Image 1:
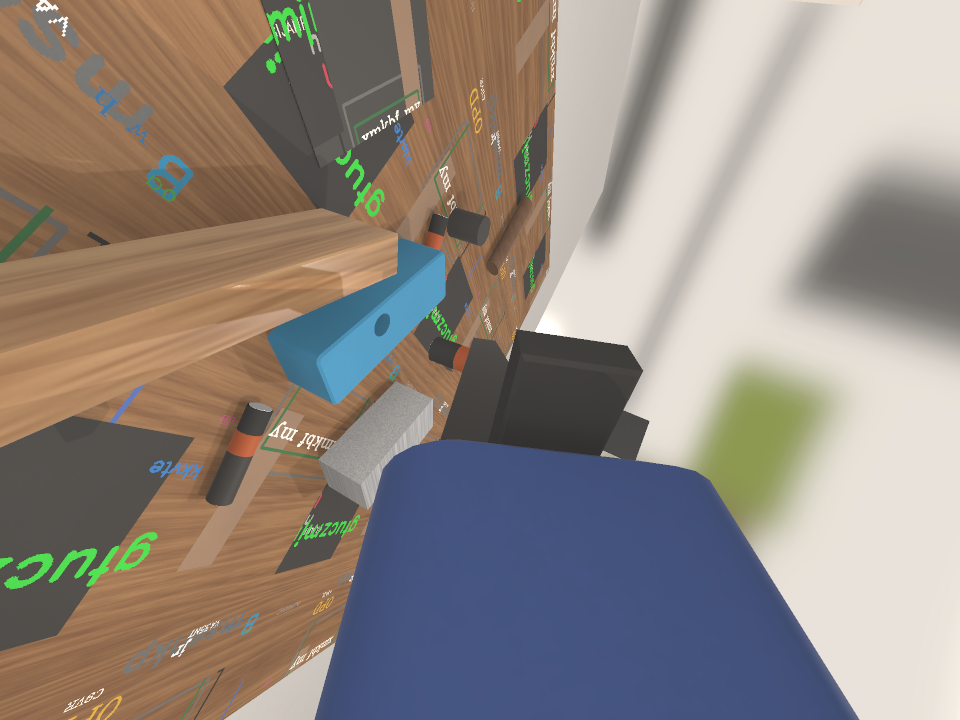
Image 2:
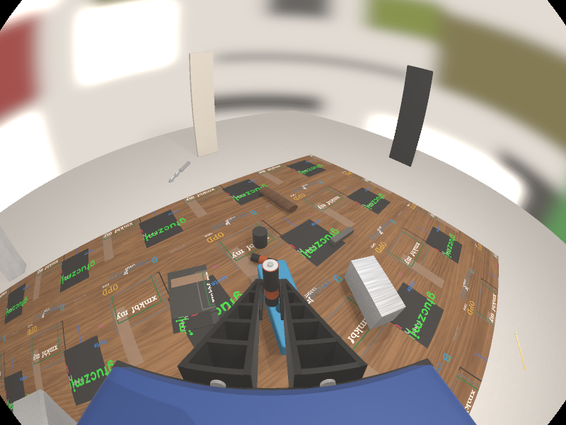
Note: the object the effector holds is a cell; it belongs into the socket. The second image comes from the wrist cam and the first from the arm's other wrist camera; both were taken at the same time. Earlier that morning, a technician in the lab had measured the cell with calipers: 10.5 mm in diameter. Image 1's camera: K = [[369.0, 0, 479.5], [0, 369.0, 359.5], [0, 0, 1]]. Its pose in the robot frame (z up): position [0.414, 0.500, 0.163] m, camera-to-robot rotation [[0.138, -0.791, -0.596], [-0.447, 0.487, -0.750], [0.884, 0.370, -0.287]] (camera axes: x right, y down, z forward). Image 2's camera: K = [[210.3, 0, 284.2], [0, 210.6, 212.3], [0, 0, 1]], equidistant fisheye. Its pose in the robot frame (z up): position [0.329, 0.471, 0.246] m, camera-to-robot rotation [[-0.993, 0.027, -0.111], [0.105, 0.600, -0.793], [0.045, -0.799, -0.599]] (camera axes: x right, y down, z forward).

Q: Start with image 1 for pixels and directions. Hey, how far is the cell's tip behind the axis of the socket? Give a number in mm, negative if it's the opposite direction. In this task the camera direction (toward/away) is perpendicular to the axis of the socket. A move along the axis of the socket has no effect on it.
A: -16.3
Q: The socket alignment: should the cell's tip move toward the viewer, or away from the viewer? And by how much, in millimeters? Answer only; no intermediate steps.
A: 16.3 mm away
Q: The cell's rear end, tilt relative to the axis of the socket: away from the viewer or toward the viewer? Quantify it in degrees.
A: 1 degree away
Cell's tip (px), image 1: (434, 348)
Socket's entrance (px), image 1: (382, 324)
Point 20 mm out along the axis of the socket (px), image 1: (416, 339)
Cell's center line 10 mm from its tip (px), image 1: (455, 356)
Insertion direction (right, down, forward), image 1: [-0.88, -0.37, 0.29]
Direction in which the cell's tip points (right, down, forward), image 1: [-0.90, -0.33, 0.27]
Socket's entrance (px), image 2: (281, 307)
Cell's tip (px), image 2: (272, 301)
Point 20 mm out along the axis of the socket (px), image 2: (282, 297)
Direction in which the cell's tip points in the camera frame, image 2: [-0.02, 0.82, 0.57]
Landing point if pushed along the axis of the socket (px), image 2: (272, 320)
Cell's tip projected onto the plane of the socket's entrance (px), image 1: (363, 318)
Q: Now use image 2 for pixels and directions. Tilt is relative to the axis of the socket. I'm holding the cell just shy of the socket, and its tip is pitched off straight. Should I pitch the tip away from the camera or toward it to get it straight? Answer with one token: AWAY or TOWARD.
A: AWAY
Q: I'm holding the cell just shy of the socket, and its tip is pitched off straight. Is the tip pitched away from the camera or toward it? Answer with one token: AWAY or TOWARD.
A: TOWARD
